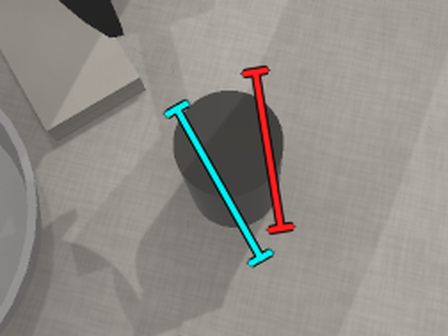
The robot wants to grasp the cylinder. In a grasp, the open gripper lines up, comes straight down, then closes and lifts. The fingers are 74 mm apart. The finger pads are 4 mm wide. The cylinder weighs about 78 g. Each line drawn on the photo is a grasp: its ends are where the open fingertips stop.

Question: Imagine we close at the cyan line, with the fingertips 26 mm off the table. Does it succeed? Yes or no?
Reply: Yes
